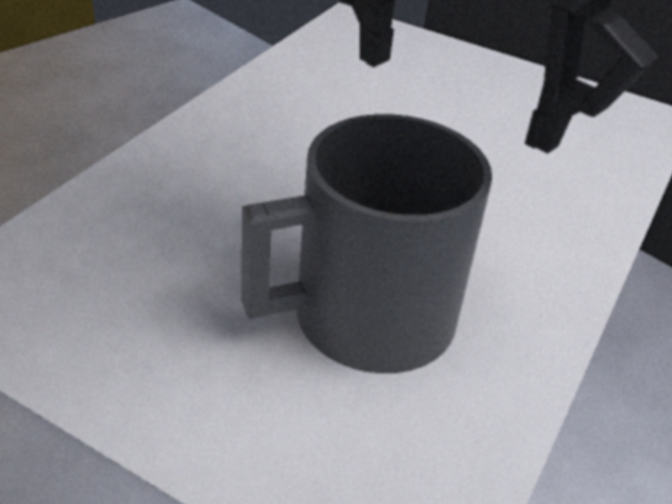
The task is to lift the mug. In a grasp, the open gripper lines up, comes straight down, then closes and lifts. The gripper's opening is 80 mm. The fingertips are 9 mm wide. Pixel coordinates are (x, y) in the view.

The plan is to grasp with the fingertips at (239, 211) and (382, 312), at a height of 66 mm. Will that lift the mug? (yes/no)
yes
